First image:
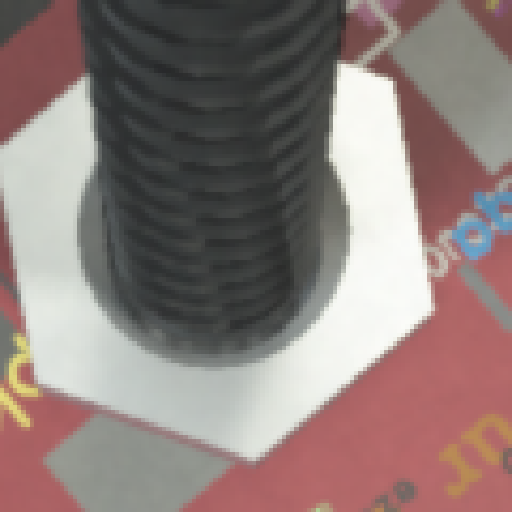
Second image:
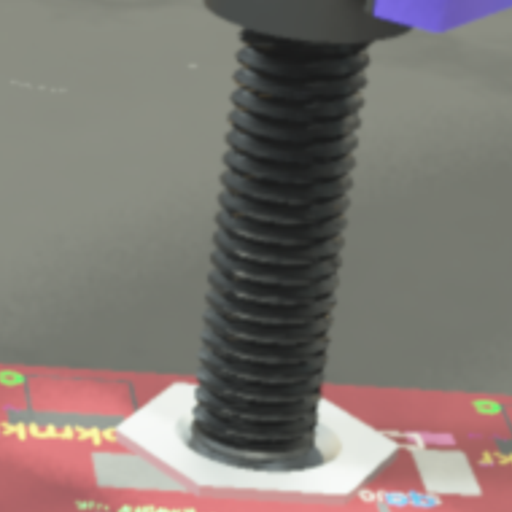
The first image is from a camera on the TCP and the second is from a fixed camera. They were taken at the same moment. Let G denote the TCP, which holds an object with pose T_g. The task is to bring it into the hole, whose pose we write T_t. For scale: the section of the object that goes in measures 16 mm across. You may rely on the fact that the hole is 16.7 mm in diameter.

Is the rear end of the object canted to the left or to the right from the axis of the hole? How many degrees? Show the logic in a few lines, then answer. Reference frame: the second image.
Bottom at (251, 438)
50 mm back along its center line: (303, 50)
If it were straight, that would be at (302, 50)
The difference has a component of 0.8 px to the right
At about 8.61 px/mm, that's 0.8 / 8.61 = 0.1 mm
Its rear end leans asin(0.1 / 50) = 0° that way
Final answer: 0 deg

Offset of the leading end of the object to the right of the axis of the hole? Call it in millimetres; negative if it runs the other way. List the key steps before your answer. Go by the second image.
Bottom at (251, 438), hole at (257, 437)
Gap along the axis ≈ 0.2 mm
Pushed straight in, it lands at (251, 439)
Its miss has a component of 5.9 px to the left
Scale that way ≈ 8.17 px/mm
Offset = 5.9 / 8.17 = 0.7 mm
Final answer: -0.7

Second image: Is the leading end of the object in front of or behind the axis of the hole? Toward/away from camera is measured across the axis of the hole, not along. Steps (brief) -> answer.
The second image: bottom at (251, 438), hole at (257, 437)
The first image: bottom at (211, 245), hole at (213, 231)
Let g be the gap along the axis, d the offset away from the second image's camera, and s the offset to the right in the second image
s ≈ -0.7 mm
In the second image it looks -0.2 mm out along the axis: 0.92 g + 0.4 d = -0.2
In the first image it looks -0.9 mm out along the axis: 0.51 g + 0.74 d + 0.43 s = -0.9
Solving: g = 0.2 mm, d = -0.9 mm
Final answer: In front

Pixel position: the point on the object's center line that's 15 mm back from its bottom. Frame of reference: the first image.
(212, 108)

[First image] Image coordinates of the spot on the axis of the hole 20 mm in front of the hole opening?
(214, 33)

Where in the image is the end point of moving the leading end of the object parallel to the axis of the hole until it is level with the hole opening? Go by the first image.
(211, 247)
